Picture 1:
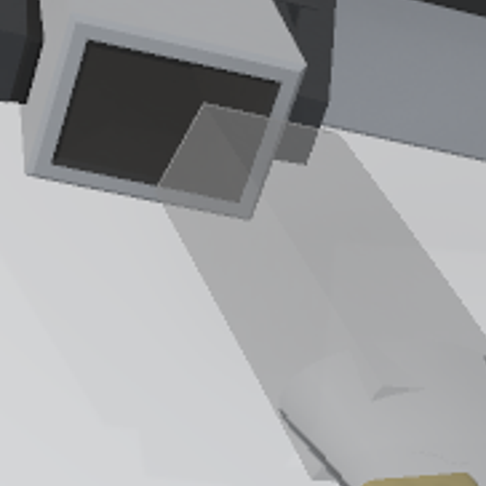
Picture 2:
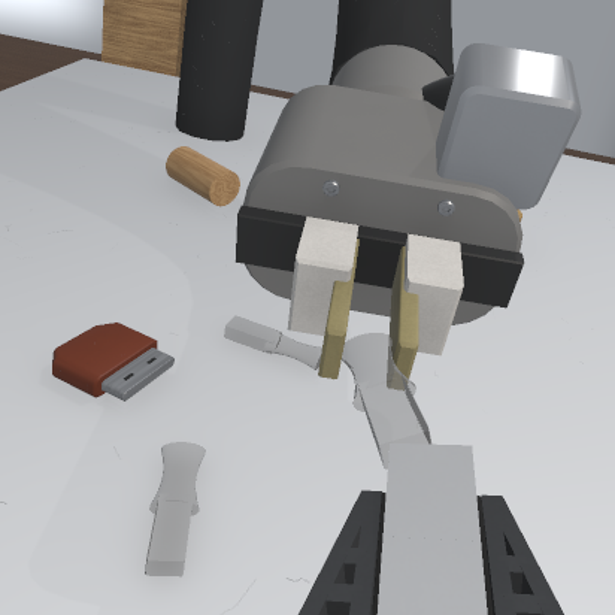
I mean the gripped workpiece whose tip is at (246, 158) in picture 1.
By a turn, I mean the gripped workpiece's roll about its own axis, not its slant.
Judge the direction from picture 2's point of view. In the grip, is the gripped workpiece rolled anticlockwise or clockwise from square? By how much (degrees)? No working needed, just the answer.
anticlockwise, 22 deg
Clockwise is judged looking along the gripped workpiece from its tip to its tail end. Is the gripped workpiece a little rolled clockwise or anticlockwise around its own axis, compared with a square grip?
anticlockwise
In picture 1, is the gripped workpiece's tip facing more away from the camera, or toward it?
away
